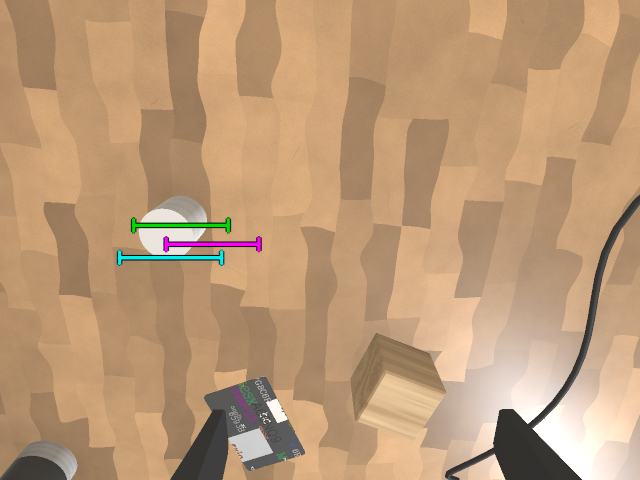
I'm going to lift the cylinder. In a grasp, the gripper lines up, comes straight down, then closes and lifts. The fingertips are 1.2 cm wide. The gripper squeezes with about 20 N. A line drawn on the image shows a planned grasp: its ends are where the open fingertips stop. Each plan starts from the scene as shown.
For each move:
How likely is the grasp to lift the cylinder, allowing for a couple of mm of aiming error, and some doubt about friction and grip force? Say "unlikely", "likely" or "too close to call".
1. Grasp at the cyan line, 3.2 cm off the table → unlikely
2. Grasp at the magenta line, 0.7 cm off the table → unlikely
